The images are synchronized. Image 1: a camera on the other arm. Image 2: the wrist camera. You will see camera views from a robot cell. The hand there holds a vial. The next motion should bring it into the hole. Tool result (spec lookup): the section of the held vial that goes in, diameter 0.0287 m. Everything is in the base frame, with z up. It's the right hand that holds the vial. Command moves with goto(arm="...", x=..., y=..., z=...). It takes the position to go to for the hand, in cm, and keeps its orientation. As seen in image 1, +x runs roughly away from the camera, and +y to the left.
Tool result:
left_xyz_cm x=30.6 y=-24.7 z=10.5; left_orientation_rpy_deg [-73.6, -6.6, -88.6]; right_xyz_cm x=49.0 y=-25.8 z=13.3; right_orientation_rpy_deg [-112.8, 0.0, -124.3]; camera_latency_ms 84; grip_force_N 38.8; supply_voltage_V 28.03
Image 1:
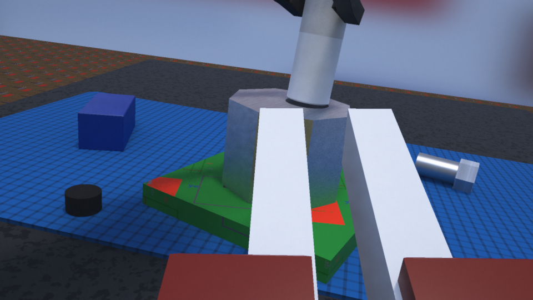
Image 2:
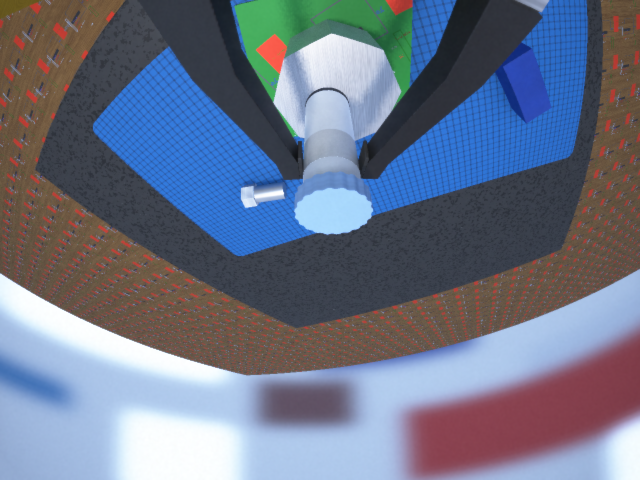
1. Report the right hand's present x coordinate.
49.0 cm
